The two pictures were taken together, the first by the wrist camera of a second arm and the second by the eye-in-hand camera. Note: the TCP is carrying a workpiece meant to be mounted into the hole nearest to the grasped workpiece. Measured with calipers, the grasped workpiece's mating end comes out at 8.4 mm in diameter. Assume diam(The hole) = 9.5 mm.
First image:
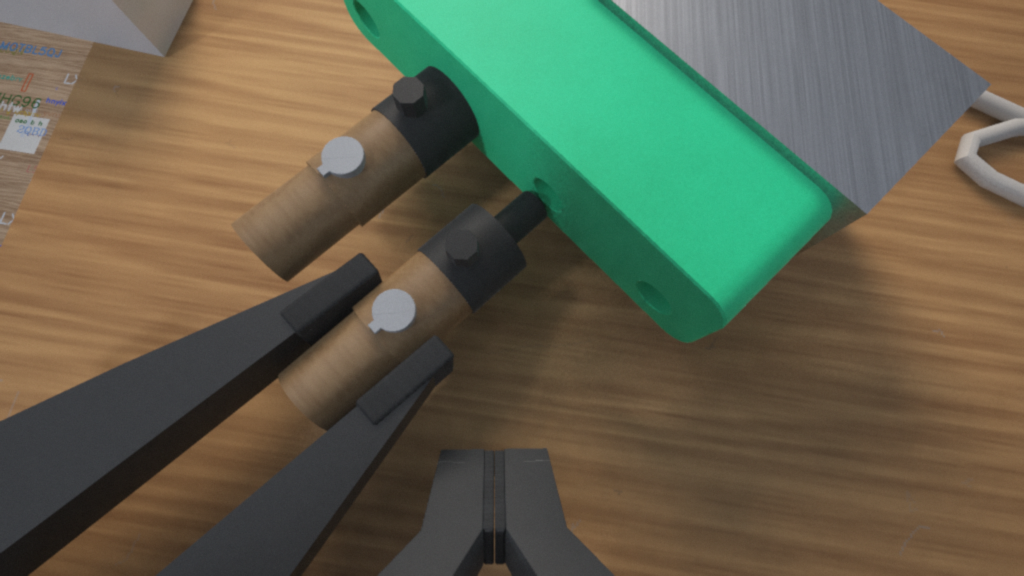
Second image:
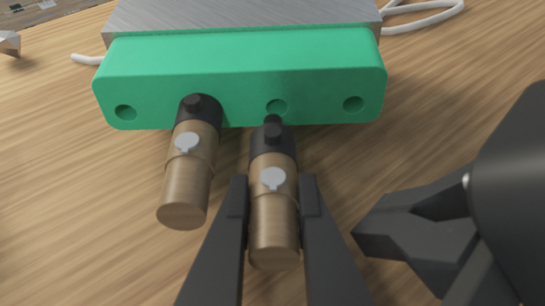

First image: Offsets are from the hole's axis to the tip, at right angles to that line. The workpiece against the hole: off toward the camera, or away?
away

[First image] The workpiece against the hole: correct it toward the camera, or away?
toward the camera

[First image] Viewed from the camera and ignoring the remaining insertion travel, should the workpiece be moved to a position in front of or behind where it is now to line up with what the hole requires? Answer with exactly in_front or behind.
in_front
